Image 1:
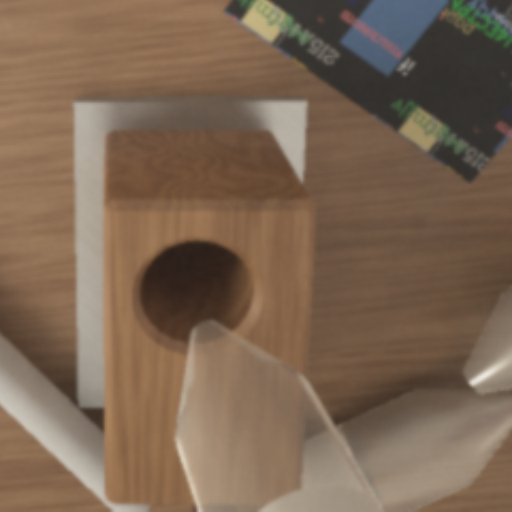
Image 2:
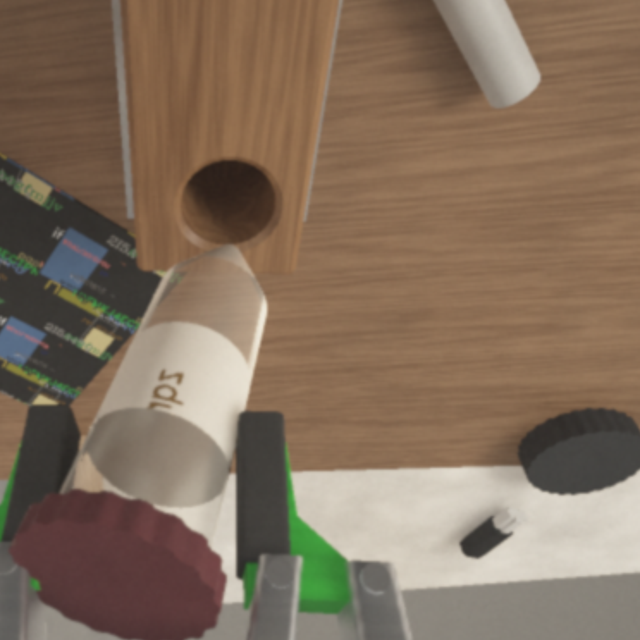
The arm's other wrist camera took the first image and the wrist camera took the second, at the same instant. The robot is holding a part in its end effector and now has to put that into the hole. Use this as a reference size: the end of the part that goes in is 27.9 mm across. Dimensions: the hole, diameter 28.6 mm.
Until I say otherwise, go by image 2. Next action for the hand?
Tilt the part's rear end 10° to the right and 5° further from the camera, pivoting on its leading end. Shift the part 3 mm nearer to the camera. Then slide it straight in.
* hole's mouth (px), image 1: (197,297)
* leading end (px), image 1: (206,333)
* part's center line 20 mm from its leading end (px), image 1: (237,402)
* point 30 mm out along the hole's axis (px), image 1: (214,379)
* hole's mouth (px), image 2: (227,208)
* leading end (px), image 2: (228,255)
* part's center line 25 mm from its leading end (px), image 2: (211,305)
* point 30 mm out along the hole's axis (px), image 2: (228,267)
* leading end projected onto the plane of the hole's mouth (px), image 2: (228,218)
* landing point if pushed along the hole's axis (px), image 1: (196,284)
